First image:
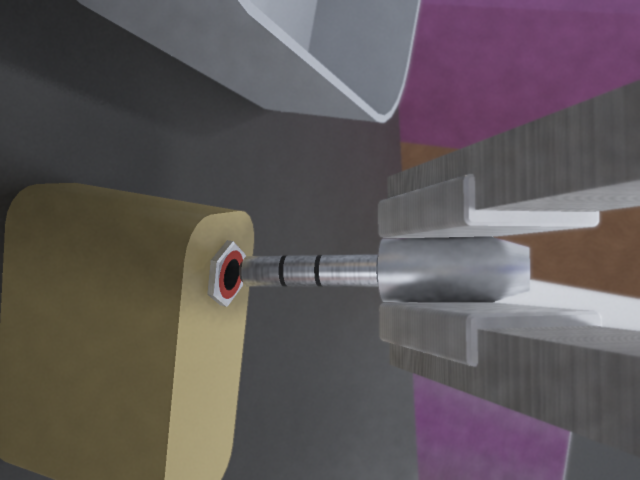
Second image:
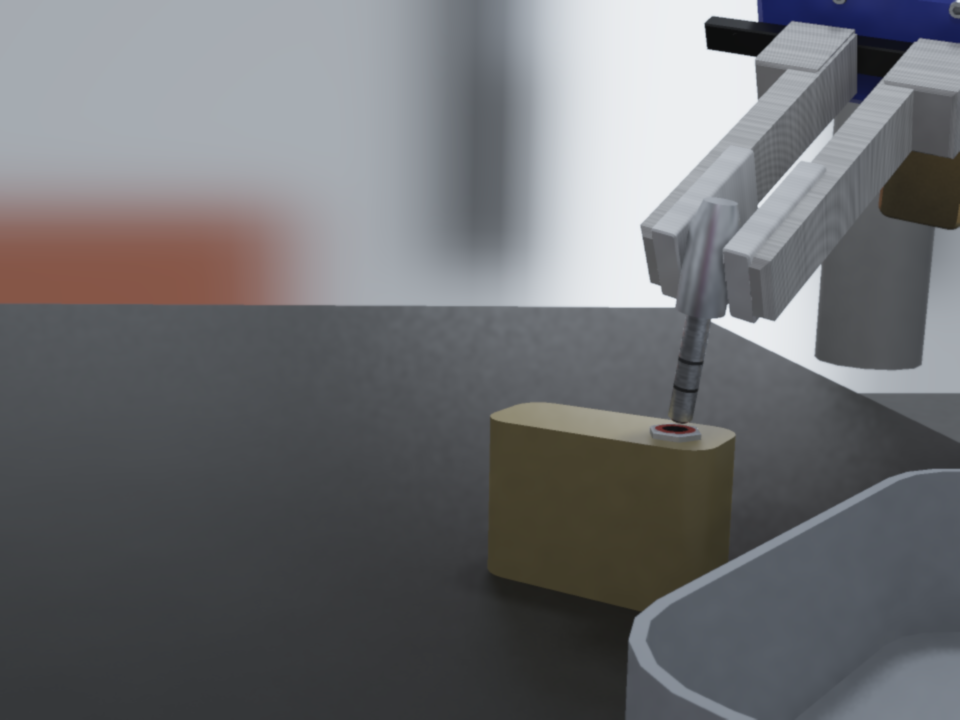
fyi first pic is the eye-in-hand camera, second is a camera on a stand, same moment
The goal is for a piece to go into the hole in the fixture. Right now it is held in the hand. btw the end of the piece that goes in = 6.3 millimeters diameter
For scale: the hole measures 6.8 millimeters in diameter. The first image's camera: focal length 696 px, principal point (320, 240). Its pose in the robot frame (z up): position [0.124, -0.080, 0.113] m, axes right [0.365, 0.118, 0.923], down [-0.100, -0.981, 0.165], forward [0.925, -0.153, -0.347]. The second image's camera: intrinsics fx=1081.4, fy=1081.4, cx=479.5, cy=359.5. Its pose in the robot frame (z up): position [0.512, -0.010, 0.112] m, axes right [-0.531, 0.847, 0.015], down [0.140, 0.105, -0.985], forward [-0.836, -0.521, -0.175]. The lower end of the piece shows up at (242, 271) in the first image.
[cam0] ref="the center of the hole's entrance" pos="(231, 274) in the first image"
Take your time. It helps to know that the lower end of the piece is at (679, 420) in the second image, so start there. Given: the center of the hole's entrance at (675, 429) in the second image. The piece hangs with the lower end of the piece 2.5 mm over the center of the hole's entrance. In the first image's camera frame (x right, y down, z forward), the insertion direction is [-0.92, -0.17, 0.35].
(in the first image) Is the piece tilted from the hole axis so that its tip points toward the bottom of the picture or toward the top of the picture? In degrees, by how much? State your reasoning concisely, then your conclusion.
Tip at (242, 271)
50 mm back along its center line: (487, 269)
If it were straight, that would be at (481, 320)
The difference has a component of 51.5 px toward the top of the picture
At about 5.31 px/mm, that's 51.5 / 5.31 = 9.7 mm
Its tail end leans asin(9.7 / 50) = 11° that way, so its tip points toward the bottom of the picture
Final answer: 11 degrees down

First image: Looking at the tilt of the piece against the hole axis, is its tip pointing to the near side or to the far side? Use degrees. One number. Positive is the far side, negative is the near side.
-4

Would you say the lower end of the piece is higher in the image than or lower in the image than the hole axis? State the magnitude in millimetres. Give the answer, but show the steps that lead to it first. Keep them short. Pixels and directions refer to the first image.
Tip at (242, 271), hole at (231, 274)
Gap along the axis ≈ 2.5 mm
Pushed straight in, it lands at (232, 269)
Its miss has a component of 5.5 px toward the top of the picture
Scale that way ≈ 4.74 px/mm
Offset = 5.5 / 4.74 = 1.2 mm
Final answer: 1.2 mm higher
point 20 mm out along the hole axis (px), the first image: (318, 292)
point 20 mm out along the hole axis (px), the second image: (678, 353)
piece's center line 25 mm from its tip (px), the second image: (696, 329)
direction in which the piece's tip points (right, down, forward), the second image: [-0.11, 0.93, 0.35]
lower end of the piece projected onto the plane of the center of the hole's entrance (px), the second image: (679, 429)

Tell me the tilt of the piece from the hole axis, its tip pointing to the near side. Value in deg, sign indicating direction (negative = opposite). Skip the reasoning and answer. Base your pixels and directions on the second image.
-9

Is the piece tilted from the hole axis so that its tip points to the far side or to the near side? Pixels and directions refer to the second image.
far side
